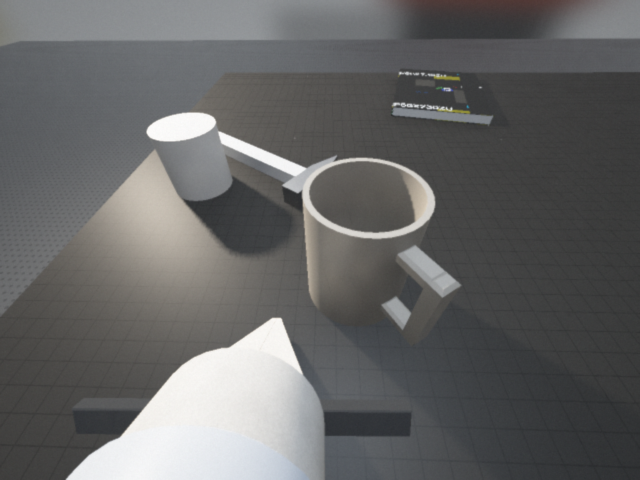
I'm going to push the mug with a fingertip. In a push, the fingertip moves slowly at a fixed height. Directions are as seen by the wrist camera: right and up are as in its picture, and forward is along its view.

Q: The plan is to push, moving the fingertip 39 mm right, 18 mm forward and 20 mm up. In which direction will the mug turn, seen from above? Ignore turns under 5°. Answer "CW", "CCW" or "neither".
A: CW
